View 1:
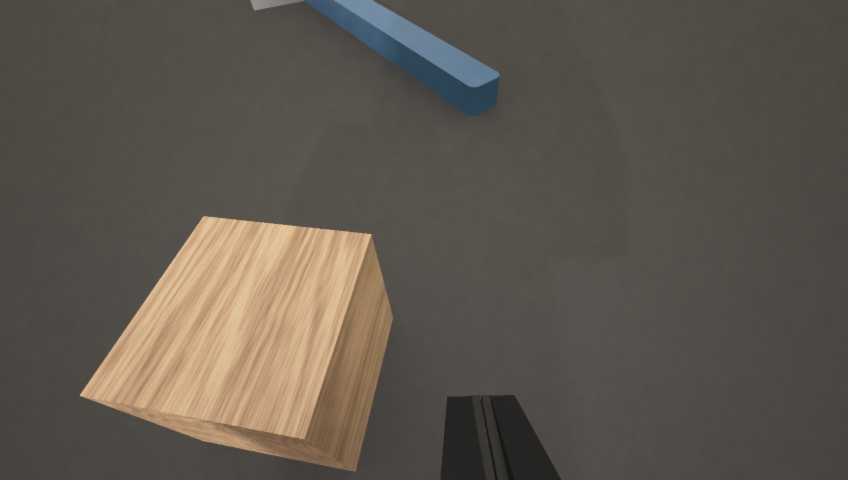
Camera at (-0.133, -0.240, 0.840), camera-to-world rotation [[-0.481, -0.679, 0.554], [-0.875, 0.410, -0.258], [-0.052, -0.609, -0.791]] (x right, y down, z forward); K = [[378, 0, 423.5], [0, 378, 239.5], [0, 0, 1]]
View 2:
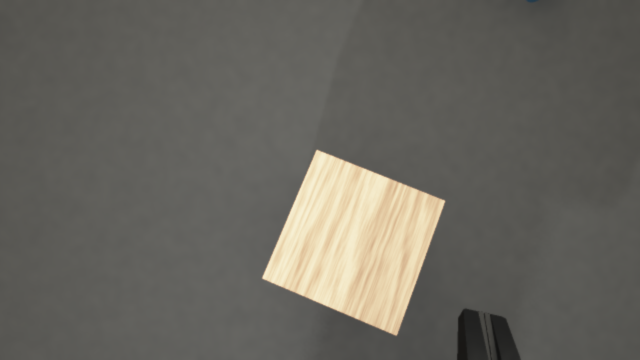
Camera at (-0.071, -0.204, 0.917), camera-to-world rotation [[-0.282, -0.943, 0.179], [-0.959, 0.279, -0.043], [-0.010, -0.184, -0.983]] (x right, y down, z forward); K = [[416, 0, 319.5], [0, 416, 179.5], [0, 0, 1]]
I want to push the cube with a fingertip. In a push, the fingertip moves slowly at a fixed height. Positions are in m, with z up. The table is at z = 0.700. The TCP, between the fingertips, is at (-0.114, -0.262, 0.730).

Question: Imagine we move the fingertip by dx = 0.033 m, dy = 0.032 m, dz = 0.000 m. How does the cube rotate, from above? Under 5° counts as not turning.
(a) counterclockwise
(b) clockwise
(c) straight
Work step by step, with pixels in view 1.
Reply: The push goes from (480, 403) to (329, 359).
In view 1, it goes mostly left.
The center of mass is at (280, 345). Projected to the push's height, it's at (277, 342).
The push's line passes through the center of mass.
Pushing left, through the center of mass, slides it with almost no turn.
Answer: c
